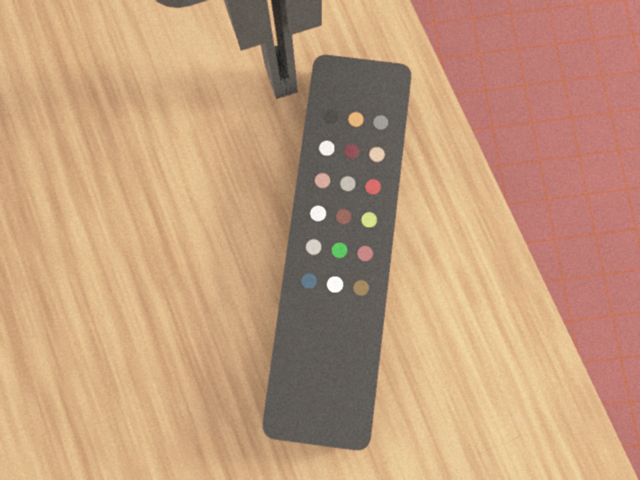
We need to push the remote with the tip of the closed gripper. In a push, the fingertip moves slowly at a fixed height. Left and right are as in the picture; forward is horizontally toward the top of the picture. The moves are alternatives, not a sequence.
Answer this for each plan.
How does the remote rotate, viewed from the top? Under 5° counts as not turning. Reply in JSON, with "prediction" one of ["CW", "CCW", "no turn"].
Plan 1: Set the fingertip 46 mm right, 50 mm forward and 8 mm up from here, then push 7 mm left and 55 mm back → {"prediction": "no turn"}
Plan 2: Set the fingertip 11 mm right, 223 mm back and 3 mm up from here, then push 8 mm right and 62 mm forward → {"prediction": "no turn"}
